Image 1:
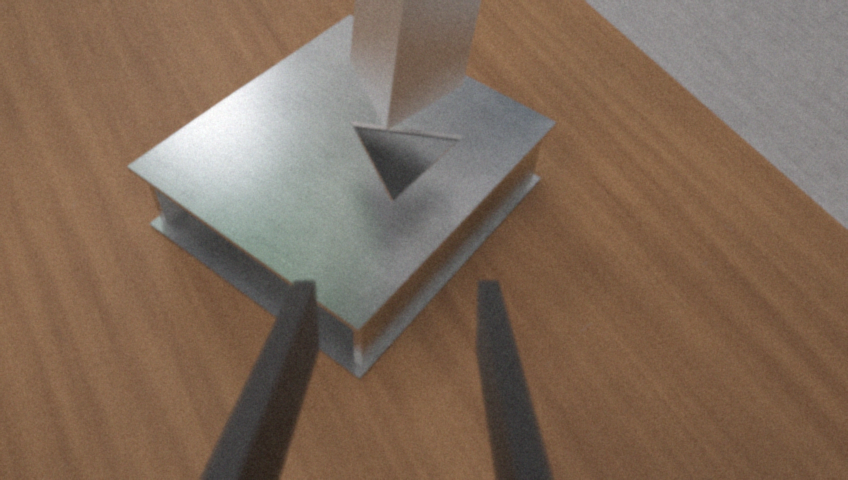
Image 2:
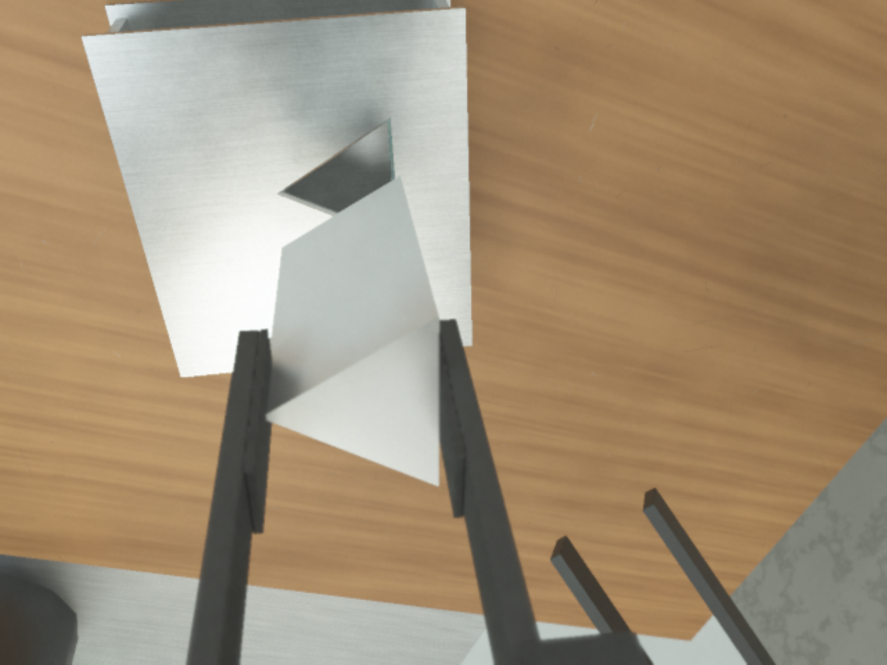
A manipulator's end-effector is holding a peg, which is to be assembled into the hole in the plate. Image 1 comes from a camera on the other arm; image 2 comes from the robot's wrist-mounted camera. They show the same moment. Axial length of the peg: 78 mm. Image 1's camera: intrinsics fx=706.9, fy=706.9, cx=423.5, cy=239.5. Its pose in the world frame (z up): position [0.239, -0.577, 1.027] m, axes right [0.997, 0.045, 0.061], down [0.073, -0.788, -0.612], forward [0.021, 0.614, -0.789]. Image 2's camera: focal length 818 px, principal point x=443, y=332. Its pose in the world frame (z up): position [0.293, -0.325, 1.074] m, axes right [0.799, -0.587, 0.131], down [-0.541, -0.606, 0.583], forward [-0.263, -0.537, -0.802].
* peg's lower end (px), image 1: x=399, y=90
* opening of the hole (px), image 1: x=402, y=151
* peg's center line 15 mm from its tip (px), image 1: x=406, y=46
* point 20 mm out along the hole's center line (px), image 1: x=404, y=106
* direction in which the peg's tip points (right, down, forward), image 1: [-0.15, 0.69, 0.71]
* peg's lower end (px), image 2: x=362, y=243
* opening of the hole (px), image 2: x=355, y=186
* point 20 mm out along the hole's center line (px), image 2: x=359, y=219
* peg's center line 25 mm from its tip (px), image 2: x=366, y=283
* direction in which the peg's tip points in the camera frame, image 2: [-0.13, -0.47, 0.88]
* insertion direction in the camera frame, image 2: [-0.13, -0.58, 0.80]
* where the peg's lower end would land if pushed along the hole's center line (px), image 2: x=357, y=195
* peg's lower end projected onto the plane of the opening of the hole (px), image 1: x=397, y=156
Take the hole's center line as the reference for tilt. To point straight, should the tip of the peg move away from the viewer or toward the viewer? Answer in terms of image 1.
away
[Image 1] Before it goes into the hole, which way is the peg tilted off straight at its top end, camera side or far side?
Far side
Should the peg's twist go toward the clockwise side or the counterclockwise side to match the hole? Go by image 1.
counterclockwise
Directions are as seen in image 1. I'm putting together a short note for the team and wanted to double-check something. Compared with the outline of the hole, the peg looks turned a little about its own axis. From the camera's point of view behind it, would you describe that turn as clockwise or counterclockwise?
Clockwise
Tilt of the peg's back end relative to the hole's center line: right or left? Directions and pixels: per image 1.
right
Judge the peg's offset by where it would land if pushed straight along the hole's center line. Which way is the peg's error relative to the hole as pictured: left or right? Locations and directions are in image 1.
Left
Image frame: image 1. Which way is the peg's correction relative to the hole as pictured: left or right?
Right
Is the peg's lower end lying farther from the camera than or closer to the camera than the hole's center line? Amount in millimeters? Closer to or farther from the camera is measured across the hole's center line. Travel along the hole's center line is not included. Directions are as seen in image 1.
2 mm closer
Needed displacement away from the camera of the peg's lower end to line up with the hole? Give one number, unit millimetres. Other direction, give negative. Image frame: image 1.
2
